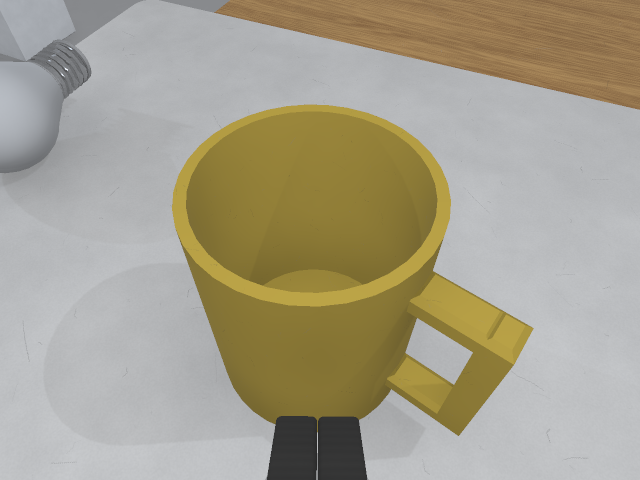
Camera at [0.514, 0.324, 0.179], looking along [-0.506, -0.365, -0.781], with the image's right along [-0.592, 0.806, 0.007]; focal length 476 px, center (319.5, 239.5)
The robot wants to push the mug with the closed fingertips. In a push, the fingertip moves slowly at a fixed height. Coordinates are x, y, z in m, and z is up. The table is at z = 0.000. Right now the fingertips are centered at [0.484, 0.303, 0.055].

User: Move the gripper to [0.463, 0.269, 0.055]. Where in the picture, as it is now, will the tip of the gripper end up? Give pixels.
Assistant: [270, 304]

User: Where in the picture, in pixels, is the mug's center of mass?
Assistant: [327, 299]

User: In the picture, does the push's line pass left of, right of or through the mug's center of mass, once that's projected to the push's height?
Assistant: Left of it

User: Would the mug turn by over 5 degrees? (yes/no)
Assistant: yes

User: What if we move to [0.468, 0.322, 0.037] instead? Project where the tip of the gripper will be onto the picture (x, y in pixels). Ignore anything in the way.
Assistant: [407, 448]

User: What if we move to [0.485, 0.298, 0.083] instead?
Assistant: [299, 381]

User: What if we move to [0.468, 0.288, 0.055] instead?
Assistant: [309, 354]

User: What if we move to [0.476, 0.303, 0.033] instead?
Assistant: [334, 432]
